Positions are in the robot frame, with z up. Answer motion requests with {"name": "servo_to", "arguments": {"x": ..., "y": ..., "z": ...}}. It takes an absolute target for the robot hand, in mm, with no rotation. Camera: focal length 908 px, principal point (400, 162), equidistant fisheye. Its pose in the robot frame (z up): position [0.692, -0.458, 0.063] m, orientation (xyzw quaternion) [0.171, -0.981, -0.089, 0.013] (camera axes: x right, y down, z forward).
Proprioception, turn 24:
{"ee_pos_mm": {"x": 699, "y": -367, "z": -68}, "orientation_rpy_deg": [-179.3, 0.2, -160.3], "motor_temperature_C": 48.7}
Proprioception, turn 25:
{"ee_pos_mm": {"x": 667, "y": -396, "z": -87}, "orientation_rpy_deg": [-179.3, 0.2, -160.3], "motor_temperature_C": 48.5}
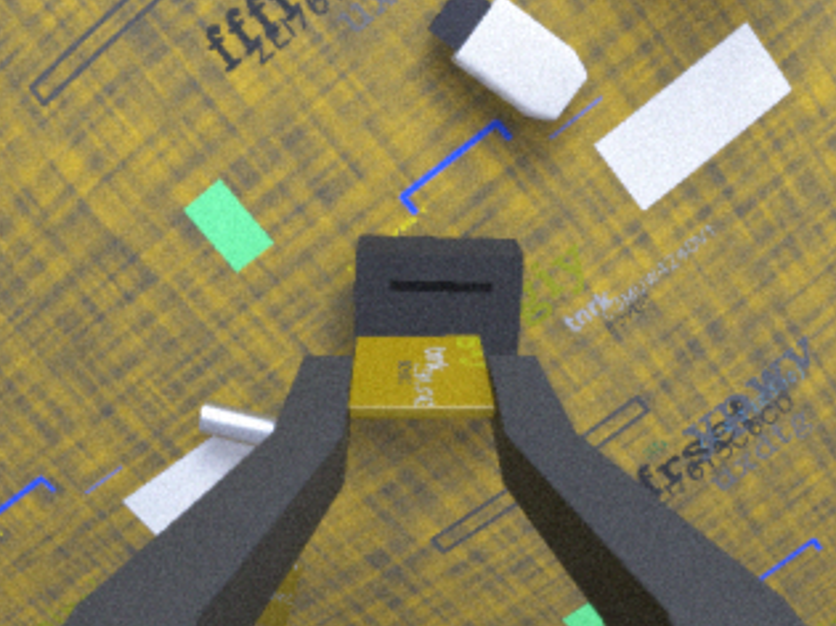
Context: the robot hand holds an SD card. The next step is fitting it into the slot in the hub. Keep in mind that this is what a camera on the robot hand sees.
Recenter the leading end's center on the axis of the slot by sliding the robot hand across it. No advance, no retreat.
{"name": "servo_to", "arguments": {"x": 662, "y": -398, "z": -87}}

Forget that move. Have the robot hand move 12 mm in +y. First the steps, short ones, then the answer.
Now at {"x": 667, "y": -396, "z": -87}
Move by {"x": 0, "y": 12, "z": 0}
x: 667 + 0 = 667
y: -396 + 12 = -384
z: -87 + 0 = -87
So: {"name": "servo_to", "arguments": {"x": 667, "y": -384, "z": -87}}

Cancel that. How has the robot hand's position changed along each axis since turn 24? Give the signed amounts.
{"x": -32, "y": -29, "z": -19}
